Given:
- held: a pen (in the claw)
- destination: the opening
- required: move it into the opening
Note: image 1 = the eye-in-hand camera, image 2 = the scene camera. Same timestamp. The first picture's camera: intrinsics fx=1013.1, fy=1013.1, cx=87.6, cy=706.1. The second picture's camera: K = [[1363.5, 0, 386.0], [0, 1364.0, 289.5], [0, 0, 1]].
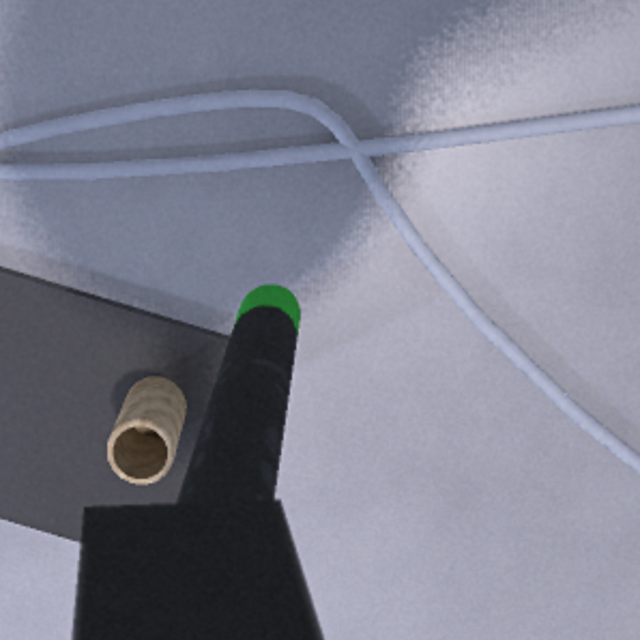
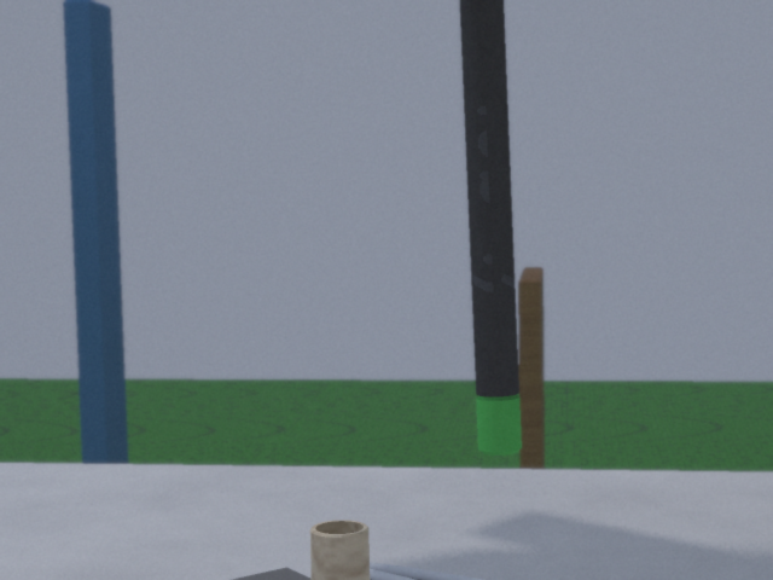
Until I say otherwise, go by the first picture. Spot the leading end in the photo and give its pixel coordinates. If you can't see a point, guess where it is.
[269, 314]
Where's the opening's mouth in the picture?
[140, 453]
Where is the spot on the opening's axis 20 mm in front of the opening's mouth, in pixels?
[126, 493]
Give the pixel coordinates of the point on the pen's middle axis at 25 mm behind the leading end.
[259, 360]
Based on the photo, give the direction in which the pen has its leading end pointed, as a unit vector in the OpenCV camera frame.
[0.21, -0.58, 0.79]
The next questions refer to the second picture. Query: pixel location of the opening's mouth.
[339, 527]
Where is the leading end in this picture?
[500, 452]
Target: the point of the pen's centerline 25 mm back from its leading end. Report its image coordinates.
[495, 350]
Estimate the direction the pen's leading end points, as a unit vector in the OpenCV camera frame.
[0.05, 1.00, 0.08]
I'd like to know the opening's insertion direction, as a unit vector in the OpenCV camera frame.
[0.02, 0.99, 0.10]
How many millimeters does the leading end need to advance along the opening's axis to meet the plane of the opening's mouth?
15.5 mm
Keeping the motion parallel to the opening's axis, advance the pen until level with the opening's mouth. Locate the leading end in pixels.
[500, 514]
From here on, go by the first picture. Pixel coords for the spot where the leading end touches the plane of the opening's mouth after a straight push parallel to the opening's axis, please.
[271, 291]
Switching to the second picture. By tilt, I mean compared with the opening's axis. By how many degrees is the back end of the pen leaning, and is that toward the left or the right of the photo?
2°, toward the left.
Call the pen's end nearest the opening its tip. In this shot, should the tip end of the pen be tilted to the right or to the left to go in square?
It should be tilted to the left.
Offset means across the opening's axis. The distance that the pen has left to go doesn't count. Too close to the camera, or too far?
Too far.
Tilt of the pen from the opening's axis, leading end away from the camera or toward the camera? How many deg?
1° toward
